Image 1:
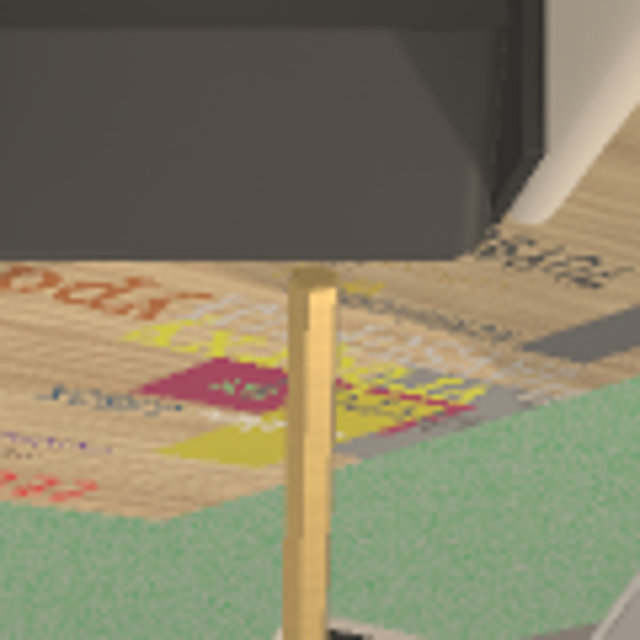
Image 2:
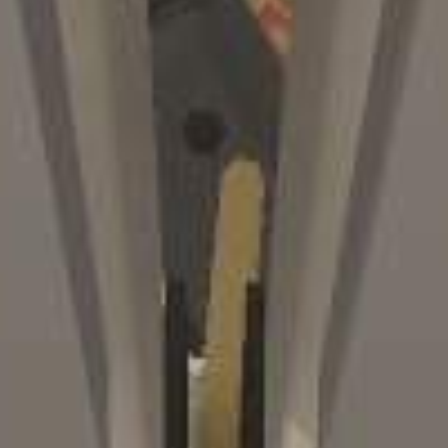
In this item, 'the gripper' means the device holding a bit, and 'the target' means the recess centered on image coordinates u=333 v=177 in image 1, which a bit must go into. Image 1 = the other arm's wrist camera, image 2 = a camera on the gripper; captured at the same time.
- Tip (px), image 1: x=314, y=275
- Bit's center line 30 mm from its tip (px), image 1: x=305, y=619
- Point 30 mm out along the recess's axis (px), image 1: x=319, y=539
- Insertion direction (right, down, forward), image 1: [0.02, -0.72, -0.69]
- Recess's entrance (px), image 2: x=203, y=132
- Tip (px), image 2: x=243, y=176
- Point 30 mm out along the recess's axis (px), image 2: x=199, y=321
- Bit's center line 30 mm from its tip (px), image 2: x=224, y=389
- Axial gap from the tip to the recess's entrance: 10 mm
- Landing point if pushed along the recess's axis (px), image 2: x=243, y=120
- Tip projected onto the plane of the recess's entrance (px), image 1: x=319, y=146

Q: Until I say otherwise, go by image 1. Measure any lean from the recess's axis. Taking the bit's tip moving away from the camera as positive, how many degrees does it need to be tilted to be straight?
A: -3°

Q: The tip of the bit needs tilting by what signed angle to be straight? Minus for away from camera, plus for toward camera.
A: +3°

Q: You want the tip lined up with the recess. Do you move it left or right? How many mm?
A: Right, 1 mm

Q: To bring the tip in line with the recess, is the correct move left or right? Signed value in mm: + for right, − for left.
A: +1

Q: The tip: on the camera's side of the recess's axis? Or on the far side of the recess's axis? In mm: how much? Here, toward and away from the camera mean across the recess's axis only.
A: Far side, 4 mm

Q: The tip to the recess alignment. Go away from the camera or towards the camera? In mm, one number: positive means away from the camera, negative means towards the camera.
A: -4

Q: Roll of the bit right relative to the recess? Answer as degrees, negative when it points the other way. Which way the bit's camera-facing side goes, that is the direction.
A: +16
